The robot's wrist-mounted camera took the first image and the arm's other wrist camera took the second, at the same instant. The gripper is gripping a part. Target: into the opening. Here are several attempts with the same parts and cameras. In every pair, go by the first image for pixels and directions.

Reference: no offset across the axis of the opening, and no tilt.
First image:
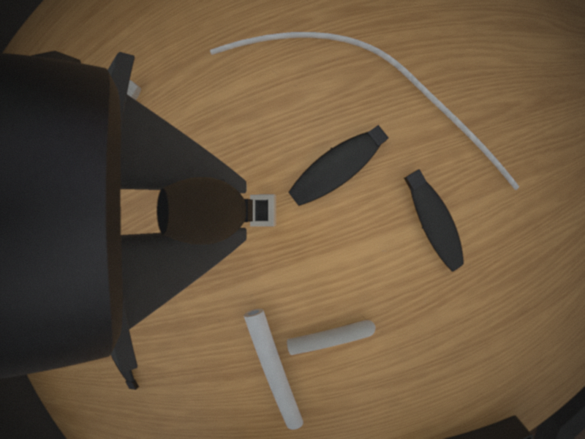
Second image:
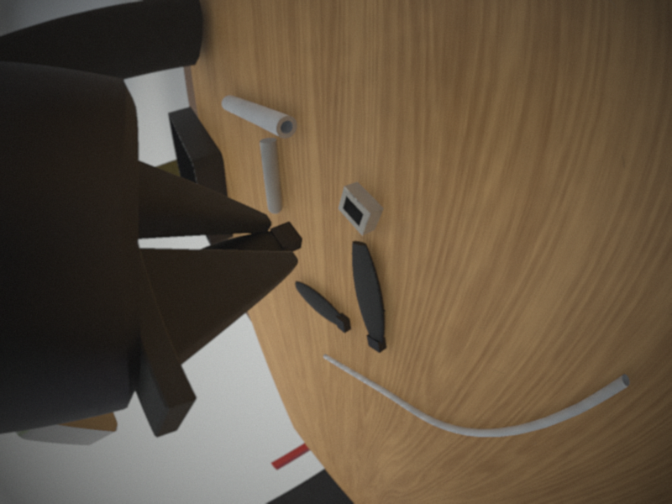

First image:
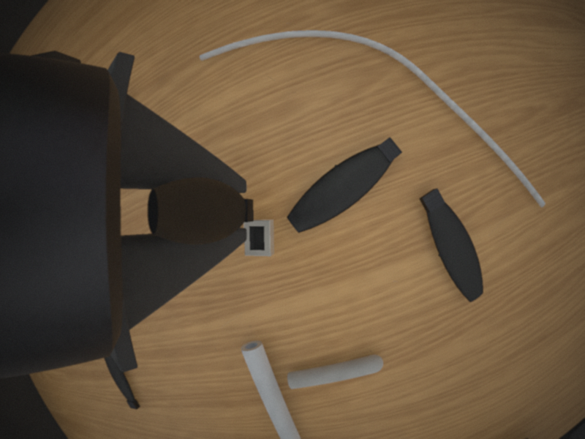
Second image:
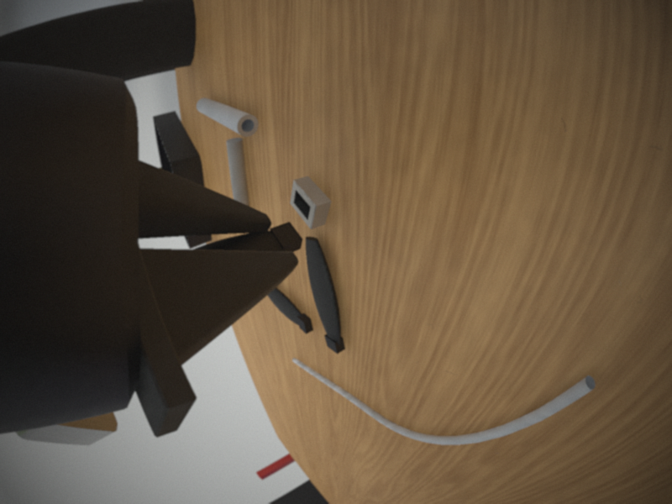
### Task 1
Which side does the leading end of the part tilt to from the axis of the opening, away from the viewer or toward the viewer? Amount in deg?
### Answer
0°
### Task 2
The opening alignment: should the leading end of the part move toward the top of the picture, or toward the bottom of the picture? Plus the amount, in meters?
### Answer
down, 0.0136 m
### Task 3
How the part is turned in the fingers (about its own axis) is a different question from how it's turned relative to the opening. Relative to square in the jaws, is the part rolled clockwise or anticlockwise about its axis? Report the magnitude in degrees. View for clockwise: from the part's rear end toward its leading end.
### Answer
0°
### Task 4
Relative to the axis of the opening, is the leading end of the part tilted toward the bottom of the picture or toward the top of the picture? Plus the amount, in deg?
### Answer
0°
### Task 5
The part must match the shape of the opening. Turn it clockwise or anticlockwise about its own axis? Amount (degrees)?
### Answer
anticlockwise, 1°
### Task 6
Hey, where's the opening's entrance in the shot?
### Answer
[256, 238]

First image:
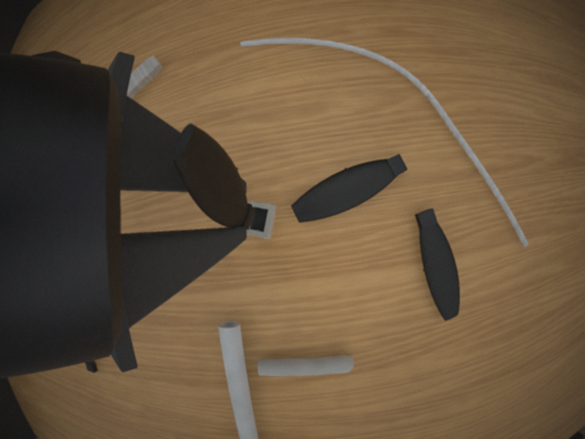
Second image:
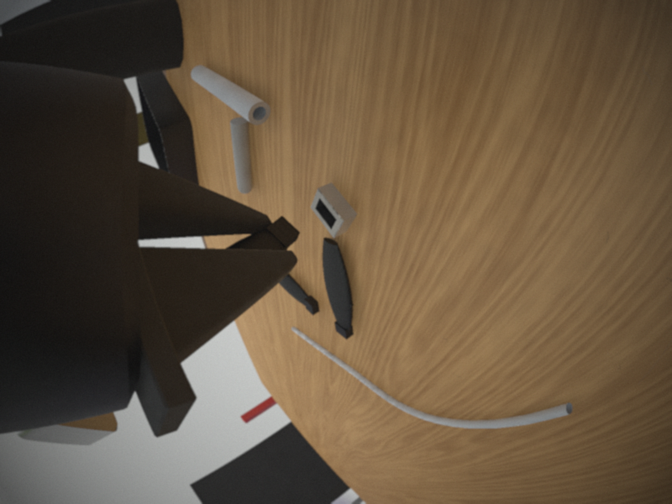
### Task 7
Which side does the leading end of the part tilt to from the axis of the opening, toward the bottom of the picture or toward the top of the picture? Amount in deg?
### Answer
down, 13°
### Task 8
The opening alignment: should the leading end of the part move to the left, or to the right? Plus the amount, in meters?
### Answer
right, 0.0017 m
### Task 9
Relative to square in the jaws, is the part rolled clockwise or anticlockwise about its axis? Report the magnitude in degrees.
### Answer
clockwise, 14°
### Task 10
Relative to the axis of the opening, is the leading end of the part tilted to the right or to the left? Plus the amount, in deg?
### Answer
left, 2°
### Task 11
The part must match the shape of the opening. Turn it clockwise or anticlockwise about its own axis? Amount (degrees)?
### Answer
anticlockwise, 2°
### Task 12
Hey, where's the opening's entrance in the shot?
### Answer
[258, 219]

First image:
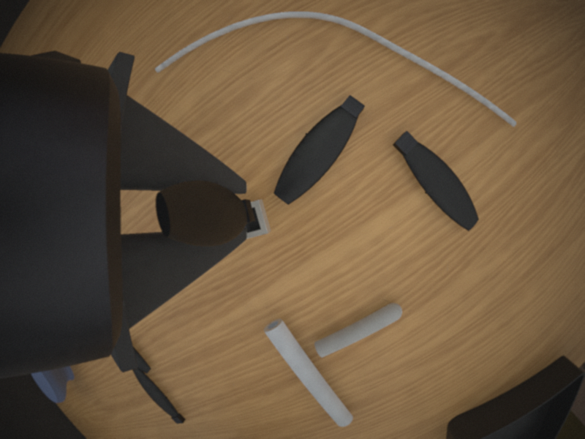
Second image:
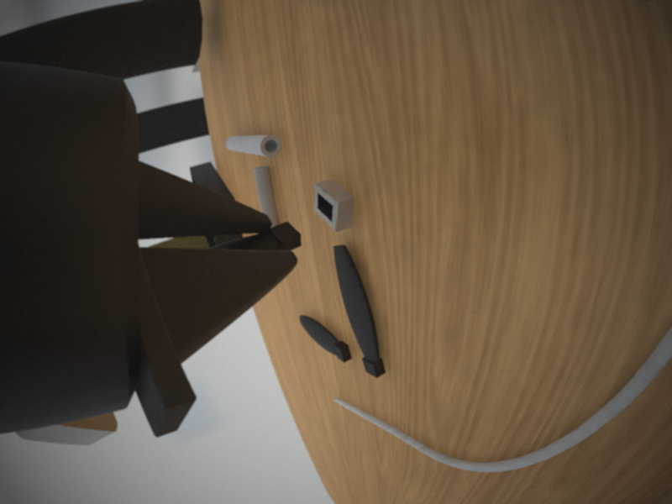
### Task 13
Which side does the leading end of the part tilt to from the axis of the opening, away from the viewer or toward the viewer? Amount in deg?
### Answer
away, 2°
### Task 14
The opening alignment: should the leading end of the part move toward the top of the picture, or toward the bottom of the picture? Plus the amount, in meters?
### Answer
down, 0.0043 m
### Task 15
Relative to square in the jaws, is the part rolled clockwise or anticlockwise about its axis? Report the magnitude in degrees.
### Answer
anticlockwise, 14°
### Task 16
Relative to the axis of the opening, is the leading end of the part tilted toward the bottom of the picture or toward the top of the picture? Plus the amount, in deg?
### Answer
down, 4°
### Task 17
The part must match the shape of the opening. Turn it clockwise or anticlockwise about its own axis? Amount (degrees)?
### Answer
anticlockwise, 1°
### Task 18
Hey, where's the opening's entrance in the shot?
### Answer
[250, 220]

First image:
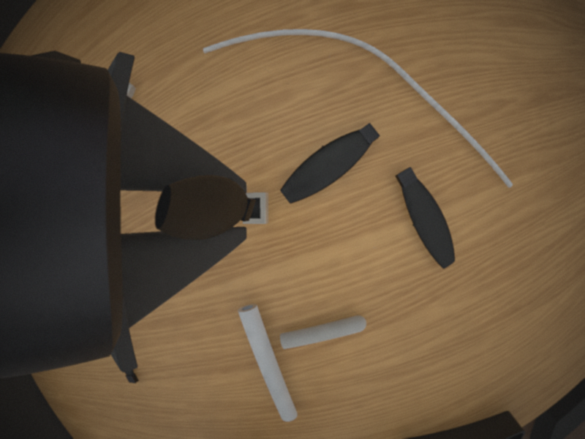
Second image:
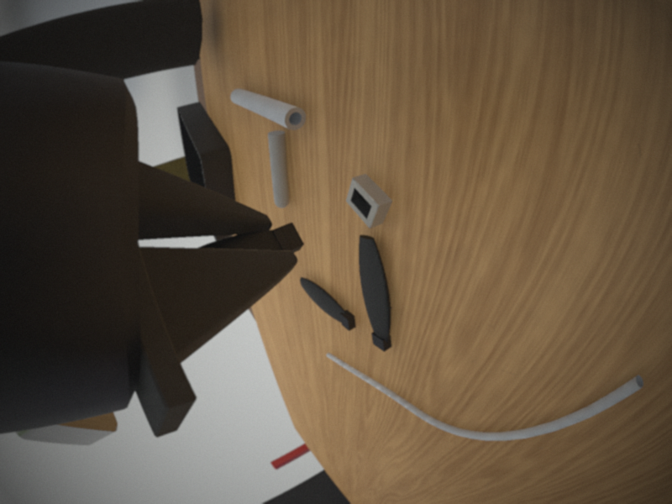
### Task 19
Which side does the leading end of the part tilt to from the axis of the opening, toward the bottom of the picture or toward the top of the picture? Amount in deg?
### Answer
down, 2°
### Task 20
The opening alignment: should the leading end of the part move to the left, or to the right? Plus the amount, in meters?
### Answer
left, 0.0049 m
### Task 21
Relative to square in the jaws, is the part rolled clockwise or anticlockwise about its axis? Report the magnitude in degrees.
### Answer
clockwise, 19°
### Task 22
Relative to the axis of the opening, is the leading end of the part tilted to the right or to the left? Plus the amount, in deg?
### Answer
0°
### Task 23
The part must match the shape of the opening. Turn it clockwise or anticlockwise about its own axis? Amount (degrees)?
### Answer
anticlockwise, 19°
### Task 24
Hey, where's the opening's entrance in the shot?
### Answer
[253, 208]

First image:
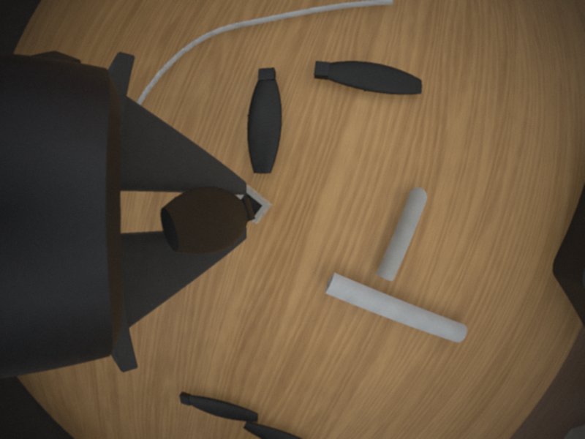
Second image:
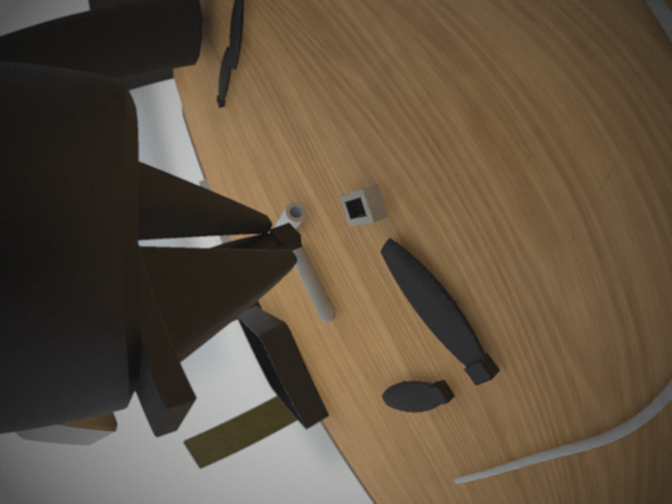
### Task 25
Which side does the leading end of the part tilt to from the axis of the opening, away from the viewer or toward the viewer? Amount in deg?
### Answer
away, 2°
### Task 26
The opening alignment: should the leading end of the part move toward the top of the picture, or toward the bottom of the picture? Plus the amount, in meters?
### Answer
up, 0.0027 m
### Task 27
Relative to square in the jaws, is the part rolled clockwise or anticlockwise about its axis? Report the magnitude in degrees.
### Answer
anticlockwise, 17°
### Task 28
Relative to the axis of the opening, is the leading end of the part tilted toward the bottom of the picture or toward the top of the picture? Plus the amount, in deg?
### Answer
up, 2°
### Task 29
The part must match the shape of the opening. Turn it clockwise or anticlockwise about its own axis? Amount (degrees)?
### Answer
anticlockwise, 34°
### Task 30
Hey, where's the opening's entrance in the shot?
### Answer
[250, 204]
